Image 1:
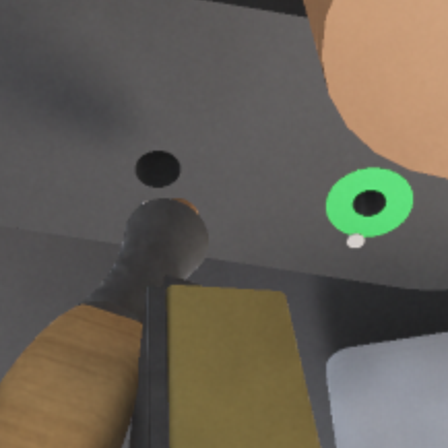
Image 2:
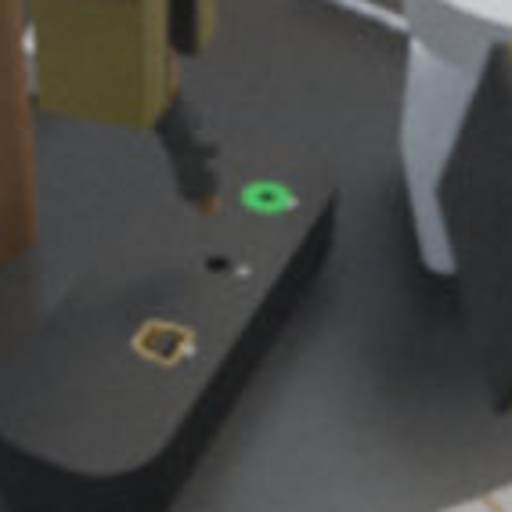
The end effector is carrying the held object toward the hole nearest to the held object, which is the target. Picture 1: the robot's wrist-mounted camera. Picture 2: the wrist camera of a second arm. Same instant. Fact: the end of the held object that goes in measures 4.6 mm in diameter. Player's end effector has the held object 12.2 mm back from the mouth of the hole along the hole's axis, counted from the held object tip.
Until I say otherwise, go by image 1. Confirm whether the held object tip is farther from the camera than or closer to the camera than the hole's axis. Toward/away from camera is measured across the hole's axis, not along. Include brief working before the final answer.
Image 1: tip at (178, 217), hole at (157, 169)
Image 2: tip at (208, 206), hole at (218, 264)
Let g be the gap along the axis, d the offset away from image 1's camera, and s the offset to the right in image 1
s ≈ 2.2 mm
In image 1 it looks 5.1 mm out along the axis: 0.59 g + 0.81 d - 0.01 s = 5.1
In image 2 it looks 11.1 mm out along the axis: 0.77 g - 0.11 d + 0.63 s = 11.1
Solving: g = 12.2 mm, d = -2.6 mm
So: Closer
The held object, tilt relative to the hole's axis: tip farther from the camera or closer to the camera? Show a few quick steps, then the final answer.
Tip at (178, 217)
30 mm back along its center line: (107, 341)
If it were straight, that would be at (185, 419)
The difference has a component of 65.0 px closer to the camera
At about 7.99 px/mm, that's 65.0 / 7.99 = 8.1 mm
Its back end leans asin(8.1 / 30) = 16° that way, so its tip points farther from the camera
So: Farther
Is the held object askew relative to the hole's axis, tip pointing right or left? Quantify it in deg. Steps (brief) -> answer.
Tip at (178, 217)
30 mm back along its center line: (107, 341)
If it were straight, that would be at (185, 419)
The difference has a component of 75.9 px left
At about 11.13 px/mm, that's 75.9 / 11.13 = 6.8 mm
Its back end leans asin(6.8 / 30) = 13° that way, so its tip points right
So: Right, 13°
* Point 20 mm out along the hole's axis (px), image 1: (159, 283)
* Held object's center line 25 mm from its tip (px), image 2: (168, 116)
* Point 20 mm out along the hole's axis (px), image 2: (220, 181)
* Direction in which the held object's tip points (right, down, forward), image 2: [0.38, 0.72, 0.58]
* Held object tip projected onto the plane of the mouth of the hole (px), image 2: (207, 255)
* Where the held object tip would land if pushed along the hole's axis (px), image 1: (176, 150)
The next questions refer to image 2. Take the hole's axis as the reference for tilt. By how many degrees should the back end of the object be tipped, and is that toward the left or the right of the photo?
18°, toward the right.
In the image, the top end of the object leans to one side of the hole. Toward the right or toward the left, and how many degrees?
Toward the left, 18°
